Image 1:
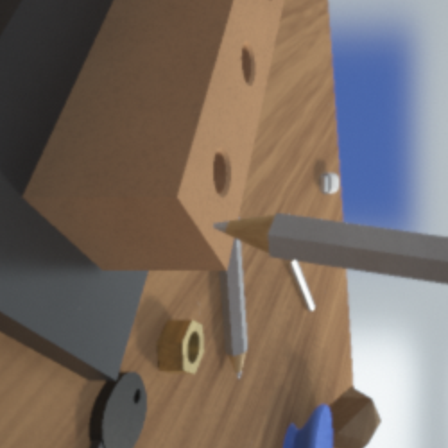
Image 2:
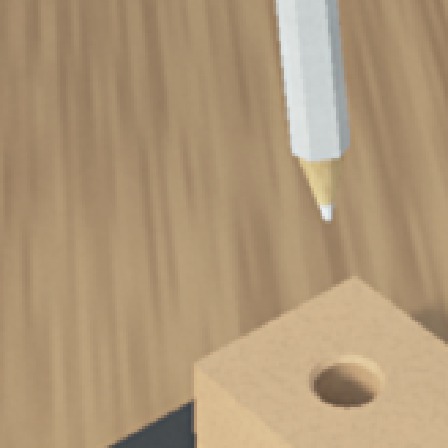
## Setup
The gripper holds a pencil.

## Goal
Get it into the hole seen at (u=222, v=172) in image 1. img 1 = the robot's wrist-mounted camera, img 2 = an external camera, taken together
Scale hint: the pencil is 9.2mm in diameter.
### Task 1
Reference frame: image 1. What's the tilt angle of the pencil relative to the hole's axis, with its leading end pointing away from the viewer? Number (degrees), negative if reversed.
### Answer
7
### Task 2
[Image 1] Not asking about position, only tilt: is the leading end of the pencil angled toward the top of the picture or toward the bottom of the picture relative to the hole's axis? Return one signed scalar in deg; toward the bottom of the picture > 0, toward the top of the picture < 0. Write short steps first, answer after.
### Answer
Leading end at (213, 225)
30 mm back along its center line: (369, 248)
If it were straight, that would be at (374, 225)
The difference has a component of 21.3 px toward the bottom of the picture
At about 5.51 px/mm, that's 21.3 / 5.51 = 3.9 mm
Its rear end leans asin(3.9 / 30) = 7° that way, so its leading end points toward the top of the picture
So: -7
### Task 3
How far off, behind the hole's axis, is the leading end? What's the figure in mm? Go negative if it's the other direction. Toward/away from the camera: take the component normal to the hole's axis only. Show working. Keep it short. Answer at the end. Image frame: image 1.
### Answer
Image 1: leading end at (213, 225), hole at (222, 172)
Image 2: leading end at (328, 218), hole at (347, 380)
Let g be the gap along the axis, d the offset away from image 1's camera, and s the offset downward in image 1
s ≈ 11.0 mm
In image 1 it looks -1.7 mm out along the axis: 0.94 g + 0.34 d - 0.01 s = -1.7
In image 2 it looks 25.4 mm out along the axis: 0.74 g - 0.64 d + 0.18 s = 25.4
Solving: g = 8.1 mm, d = -27.2 mm
So: -27.2
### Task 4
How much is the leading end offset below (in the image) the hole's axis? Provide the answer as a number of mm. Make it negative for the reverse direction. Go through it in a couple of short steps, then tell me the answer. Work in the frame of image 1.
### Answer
Leading end at (213, 225), hole at (222, 172)
Gap along the axis ≈ 8.2 mm
Pushed straight in, it lands at (170, 225)
Its miss has a component of 52.2 px toward the bottom of the picture
Scale that way ≈ 4.74 px/mm
Offset = 52.2 / 4.74 = 11.0 mm
So: 11.0
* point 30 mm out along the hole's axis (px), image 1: (349, 172)
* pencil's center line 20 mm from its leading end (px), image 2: (317, 106)
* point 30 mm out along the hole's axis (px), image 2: (348, 224)
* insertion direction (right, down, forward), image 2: [-0.03, 0.83, 0.56]
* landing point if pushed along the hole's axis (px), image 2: (328, 259)
